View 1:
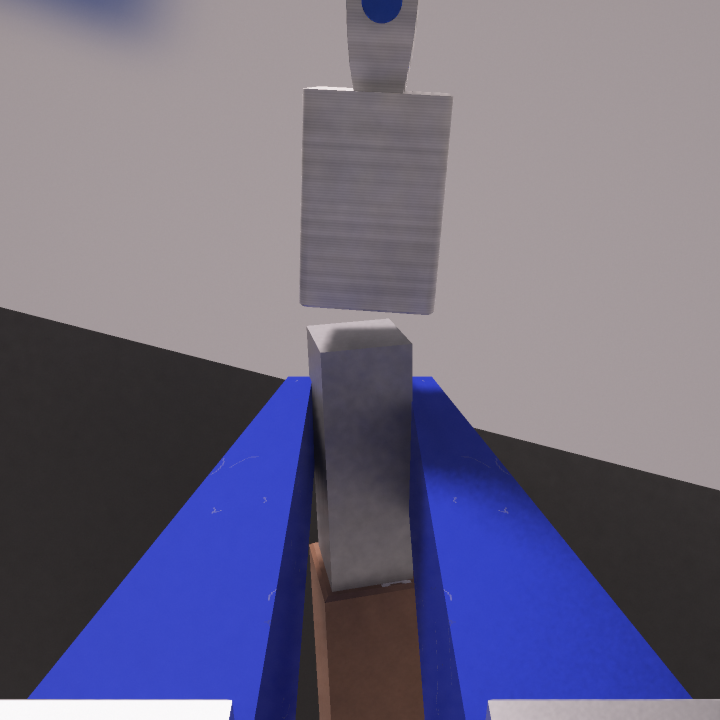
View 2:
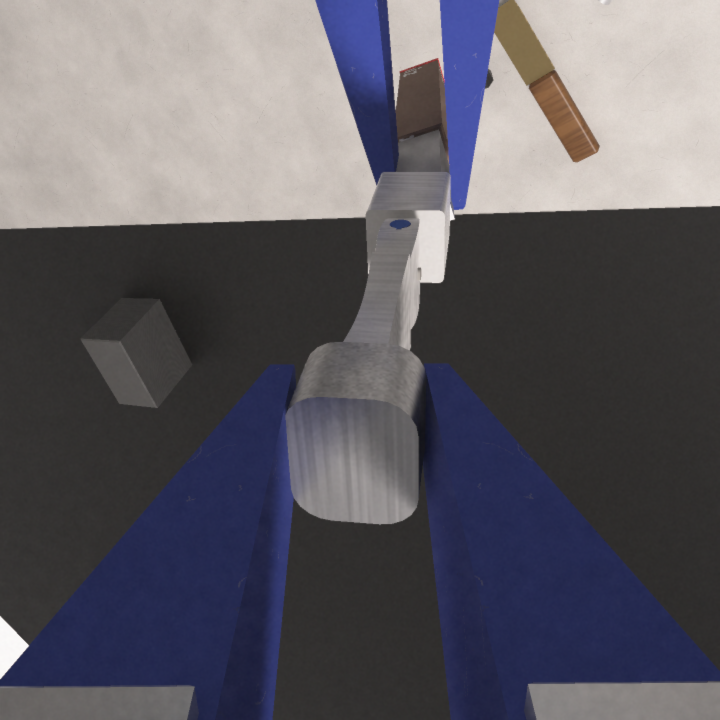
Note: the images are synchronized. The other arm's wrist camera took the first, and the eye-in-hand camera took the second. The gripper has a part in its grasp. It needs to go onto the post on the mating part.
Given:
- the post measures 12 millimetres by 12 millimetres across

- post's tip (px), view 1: (357, 334)
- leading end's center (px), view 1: (369, 292)
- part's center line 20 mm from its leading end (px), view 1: (378, 129)
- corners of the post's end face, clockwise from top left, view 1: (306, 325), (388, 318), (412, 343), (320, 352)
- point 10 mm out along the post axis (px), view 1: (354, 261)
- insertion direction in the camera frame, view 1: [0.03, 0.94, 0.34]
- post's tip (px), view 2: (424, 204)
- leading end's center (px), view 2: (415, 205)
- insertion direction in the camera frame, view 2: [0.07, -0.56, 0.82]
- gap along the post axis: 6 mm
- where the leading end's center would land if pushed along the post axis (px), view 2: (416, 194)
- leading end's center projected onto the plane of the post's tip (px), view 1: (370, 340)

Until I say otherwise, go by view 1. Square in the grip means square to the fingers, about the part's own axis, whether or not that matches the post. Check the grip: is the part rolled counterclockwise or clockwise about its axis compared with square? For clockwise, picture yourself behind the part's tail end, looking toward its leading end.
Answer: counterclockwise

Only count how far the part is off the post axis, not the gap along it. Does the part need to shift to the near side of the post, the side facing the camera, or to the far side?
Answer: far

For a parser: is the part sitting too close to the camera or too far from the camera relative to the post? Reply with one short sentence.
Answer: It is too close to the camera.

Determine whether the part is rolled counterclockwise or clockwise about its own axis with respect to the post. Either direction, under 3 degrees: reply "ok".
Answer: clockwise

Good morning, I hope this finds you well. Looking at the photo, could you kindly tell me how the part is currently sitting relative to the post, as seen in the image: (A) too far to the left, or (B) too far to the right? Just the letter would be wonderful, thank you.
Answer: B

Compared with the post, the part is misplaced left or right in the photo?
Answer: Right

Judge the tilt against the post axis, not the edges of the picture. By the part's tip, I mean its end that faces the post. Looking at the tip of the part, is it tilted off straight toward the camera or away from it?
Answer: Away

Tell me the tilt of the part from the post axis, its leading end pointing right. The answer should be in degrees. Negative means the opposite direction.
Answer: -4.4

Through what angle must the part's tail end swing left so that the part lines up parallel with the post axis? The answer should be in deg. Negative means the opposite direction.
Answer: +4.4
